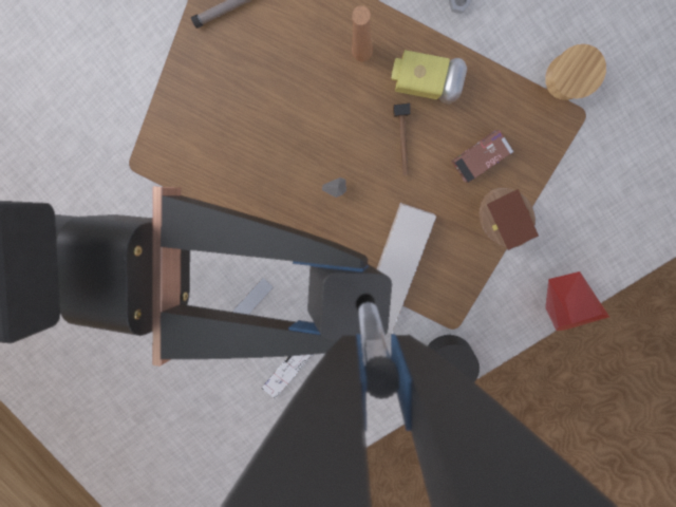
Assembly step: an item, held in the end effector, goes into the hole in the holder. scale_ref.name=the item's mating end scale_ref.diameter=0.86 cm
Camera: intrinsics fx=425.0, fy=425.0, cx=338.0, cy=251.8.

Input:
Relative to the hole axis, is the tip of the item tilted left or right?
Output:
Right

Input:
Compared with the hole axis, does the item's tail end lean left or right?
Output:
Left
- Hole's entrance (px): (365, 303)
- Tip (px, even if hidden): (368, 311)
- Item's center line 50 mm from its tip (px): (376, 353)
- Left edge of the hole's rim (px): (356, 304)
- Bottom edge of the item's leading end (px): (368, 319)
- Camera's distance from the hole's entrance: 20.7 cm
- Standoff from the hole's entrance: 11.6 mm
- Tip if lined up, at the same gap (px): (373, 310)
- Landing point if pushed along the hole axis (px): (360, 304)
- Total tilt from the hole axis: 15 degrees
